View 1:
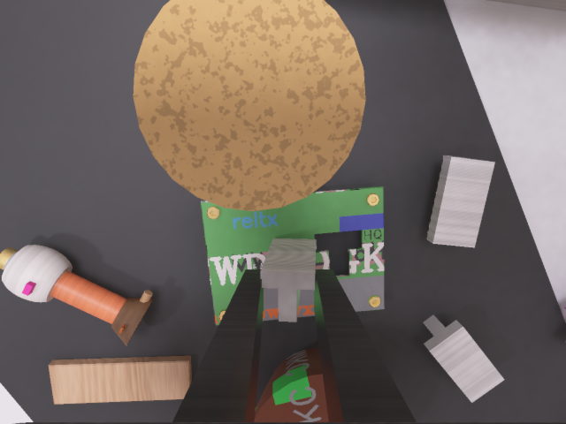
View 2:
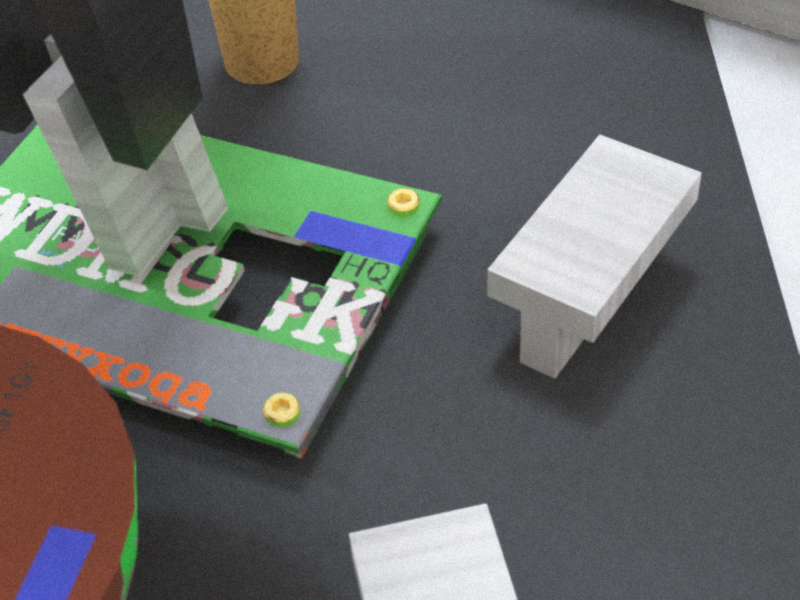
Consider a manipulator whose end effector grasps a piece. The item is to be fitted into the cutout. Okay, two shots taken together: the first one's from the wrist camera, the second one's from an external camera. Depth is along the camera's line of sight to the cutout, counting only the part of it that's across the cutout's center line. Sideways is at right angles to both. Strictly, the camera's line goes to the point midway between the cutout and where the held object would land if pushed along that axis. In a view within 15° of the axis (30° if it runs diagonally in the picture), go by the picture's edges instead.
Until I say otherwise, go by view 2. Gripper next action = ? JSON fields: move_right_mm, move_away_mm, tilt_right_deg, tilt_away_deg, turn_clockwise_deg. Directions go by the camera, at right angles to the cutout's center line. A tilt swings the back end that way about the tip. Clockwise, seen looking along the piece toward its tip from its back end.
{"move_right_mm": 17.3, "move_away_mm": -14.1, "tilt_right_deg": 8, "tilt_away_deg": -5, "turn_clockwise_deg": -4}
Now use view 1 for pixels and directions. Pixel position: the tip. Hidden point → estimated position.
(294, 259)
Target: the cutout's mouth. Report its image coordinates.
(339, 254)
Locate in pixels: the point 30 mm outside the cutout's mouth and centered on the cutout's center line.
(354, 278)
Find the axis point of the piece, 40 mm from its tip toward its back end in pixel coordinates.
(287, 297)
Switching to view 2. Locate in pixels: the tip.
(155, 235)
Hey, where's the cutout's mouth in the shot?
(261, 278)
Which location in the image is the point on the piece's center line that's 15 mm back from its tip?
(127, 174)
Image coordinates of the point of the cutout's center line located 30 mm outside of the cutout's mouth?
(239, 154)
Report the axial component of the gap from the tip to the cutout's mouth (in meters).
0.003 m
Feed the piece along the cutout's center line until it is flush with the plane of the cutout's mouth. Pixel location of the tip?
(157, 245)
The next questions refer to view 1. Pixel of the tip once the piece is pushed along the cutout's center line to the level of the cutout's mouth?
(293, 257)
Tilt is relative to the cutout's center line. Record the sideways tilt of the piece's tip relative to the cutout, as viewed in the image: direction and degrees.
Right, 8.9°
